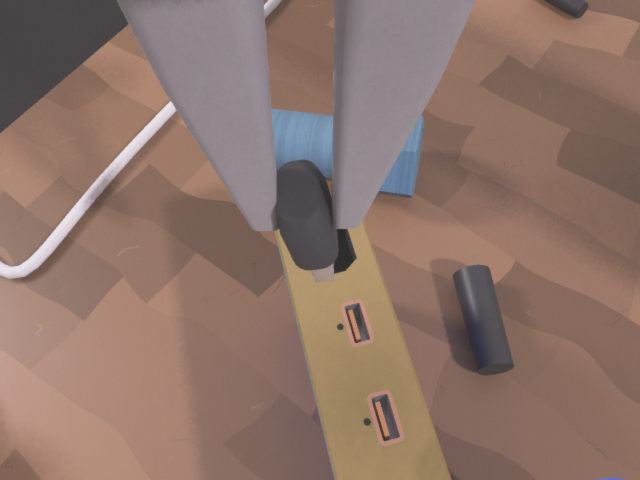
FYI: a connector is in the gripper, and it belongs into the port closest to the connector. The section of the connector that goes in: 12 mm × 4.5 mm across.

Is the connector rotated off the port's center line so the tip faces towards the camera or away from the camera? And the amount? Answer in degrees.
Away, 1 degree

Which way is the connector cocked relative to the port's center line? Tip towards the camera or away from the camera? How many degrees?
Away, 1 degree

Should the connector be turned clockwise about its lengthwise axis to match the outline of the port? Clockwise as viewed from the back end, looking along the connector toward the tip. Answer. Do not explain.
No

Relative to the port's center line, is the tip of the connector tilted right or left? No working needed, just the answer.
Right

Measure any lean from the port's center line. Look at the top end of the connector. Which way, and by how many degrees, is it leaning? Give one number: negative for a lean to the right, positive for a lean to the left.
+5°

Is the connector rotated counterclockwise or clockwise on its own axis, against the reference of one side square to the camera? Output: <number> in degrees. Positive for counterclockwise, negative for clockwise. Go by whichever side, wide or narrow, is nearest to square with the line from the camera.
-16

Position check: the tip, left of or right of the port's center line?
Left

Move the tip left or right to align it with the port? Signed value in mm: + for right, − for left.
6.7
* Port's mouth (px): (357,322)
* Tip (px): (324,259)
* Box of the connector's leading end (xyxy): [313, 236, 334, 283]
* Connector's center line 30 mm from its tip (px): (298,192)
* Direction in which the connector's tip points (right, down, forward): [0.17, 0.47, 0.87]
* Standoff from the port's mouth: 41.5 mm
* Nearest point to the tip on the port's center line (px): (351,257)
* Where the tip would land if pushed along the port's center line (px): (334,324)
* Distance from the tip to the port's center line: 6.7 mm
